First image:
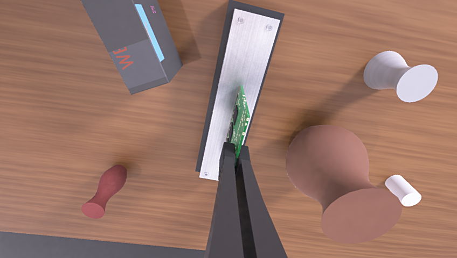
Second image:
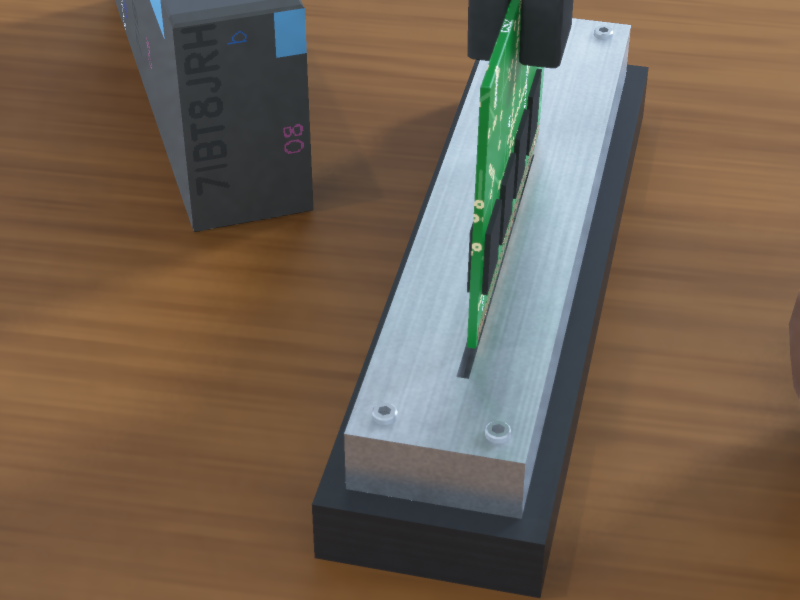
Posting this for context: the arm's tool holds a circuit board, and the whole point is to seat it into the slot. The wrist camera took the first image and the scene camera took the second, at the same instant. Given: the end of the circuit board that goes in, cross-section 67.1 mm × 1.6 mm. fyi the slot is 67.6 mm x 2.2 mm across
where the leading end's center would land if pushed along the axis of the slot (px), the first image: x=231, y=124
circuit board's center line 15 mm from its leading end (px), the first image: x=231, y=134

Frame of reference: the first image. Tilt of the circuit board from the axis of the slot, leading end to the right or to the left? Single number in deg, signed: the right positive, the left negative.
-1
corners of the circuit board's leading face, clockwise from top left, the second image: x=530, y=136, x=537, y=137, x=477, y=344, x=468, y=343
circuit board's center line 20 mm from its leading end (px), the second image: x=511, y=145
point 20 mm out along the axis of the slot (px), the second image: x=502, y=168

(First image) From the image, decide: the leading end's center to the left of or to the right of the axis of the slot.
right

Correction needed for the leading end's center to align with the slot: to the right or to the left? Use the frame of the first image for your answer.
left
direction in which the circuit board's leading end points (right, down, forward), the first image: [-0.02, -0.47, 0.88]
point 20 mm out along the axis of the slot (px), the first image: x=229, y=145
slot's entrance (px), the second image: x=498, y=256
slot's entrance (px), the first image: x=229, y=132
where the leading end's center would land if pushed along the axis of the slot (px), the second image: x=505, y=233

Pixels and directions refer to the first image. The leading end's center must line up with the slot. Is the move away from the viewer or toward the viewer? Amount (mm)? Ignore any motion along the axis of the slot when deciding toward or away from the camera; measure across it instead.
7 mm away
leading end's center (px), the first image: x=231, y=124
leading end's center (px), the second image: x=505, y=232

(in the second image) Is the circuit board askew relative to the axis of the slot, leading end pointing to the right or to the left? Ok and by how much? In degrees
1 degree left
